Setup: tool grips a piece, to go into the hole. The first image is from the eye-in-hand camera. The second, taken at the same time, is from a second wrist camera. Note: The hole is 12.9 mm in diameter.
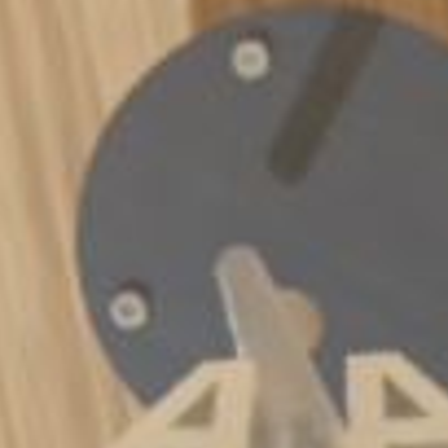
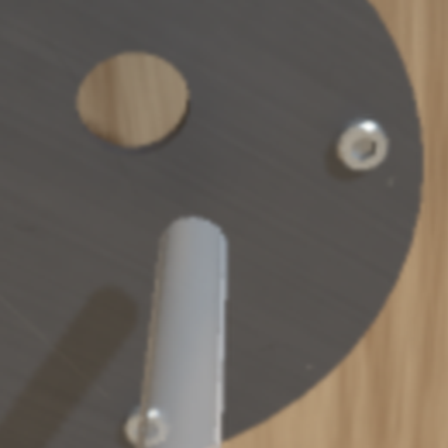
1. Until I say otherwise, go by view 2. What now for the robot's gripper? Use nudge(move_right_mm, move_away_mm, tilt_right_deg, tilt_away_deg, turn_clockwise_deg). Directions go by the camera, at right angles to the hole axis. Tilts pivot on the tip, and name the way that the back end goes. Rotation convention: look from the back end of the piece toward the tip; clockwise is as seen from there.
nudge(-3.3, -13.4, 9, 1, 0)
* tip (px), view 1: (239, 267)
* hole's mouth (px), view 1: (285, 326)
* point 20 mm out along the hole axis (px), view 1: (277, 350)
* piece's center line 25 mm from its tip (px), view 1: (248, 290)
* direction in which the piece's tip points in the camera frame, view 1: [-0.07, -0.05, 1.00]
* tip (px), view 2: (193, 246)
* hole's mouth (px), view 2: (133, 105)
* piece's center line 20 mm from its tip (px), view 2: (185, 351)
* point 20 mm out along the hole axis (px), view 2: (148, 186)
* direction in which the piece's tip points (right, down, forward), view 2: [0.12, -0.63, 0.77]
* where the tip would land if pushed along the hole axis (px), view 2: (182, 199)
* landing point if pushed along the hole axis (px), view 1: (245, 257)
